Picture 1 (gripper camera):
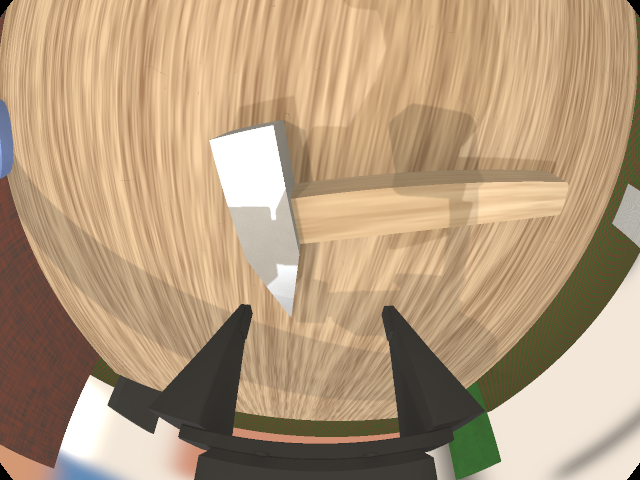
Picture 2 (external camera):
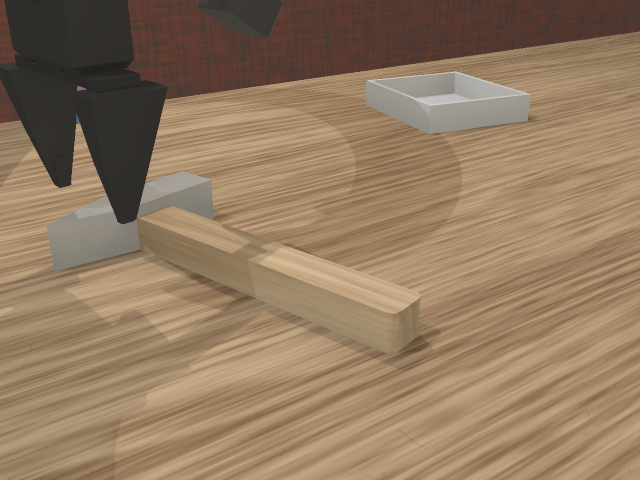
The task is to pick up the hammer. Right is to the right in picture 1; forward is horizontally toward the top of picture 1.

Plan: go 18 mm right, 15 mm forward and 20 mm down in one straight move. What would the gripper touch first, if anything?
The hammer
